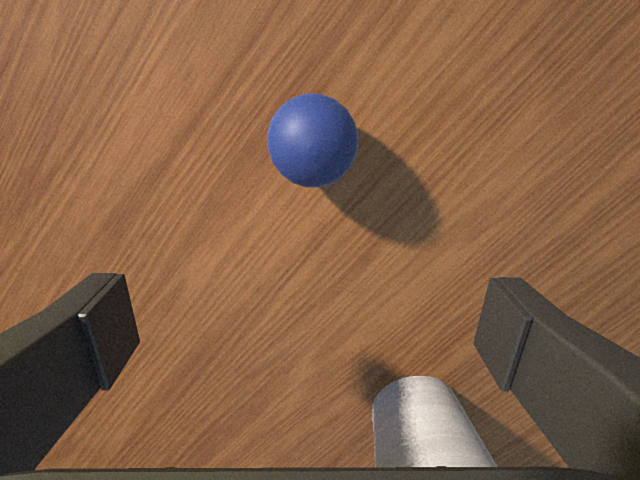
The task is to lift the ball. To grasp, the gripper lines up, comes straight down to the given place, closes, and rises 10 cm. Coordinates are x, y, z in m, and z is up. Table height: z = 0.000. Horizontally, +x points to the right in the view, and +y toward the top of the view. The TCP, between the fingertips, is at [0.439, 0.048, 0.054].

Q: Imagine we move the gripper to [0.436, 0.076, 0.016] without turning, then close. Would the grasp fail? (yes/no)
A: no
